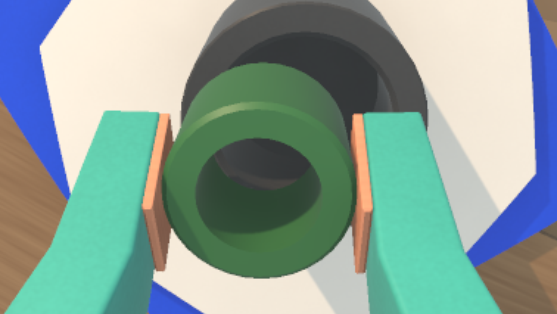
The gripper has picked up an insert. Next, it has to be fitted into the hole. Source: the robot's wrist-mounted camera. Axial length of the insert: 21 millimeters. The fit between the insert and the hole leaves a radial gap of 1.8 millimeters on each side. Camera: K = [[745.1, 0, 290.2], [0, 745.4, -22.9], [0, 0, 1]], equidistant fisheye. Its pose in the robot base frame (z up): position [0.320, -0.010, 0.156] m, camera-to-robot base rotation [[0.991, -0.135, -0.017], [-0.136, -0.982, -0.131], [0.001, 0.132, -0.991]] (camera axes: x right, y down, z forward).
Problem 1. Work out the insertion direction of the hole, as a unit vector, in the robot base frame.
[0.00, 0.00, -1.00]
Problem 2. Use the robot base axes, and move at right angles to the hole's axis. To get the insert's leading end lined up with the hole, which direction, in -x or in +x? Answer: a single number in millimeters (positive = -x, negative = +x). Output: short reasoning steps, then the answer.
Move right ≈ 6.4 mm, along [0.99, -0.15, 0.00]
Move away from the camera ≈ -1.0 mm, along [-0.15, -0.99, 0.00]
x: 6.4 × 0.99 + -1.0 × -0.15 = 6.5 mm
Answer: -6.5
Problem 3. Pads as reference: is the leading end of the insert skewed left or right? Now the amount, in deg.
0°
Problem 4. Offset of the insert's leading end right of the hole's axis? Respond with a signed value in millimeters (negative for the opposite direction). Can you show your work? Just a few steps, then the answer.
Leading end at x=264, y=142, hole at x=304, y=125
Gap along the axis ≈ 5.8 mm
Pushed straight in, it lands at x=265, y=130
Its miss has a component of 39.3 px left
Scale that way ≈ 6.14 px/mm
Offset = 39.3 / 6.14 = 6.4 mm
Answer: -6.4
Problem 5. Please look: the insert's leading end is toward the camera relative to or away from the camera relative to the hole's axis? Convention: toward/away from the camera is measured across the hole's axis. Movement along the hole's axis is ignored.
Away
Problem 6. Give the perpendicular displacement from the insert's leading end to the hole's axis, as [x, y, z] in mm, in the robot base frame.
[6.5, 0.0, 0.0]
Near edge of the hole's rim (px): x=306, y=37
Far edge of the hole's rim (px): x=302, y=205
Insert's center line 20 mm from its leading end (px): x=258, y=194
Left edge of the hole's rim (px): x=215, y=123
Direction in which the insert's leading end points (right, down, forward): [0.00, -0.13, 0.99]
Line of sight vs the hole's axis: 19°
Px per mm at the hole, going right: 6.1
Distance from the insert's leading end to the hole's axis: 6.5 mm
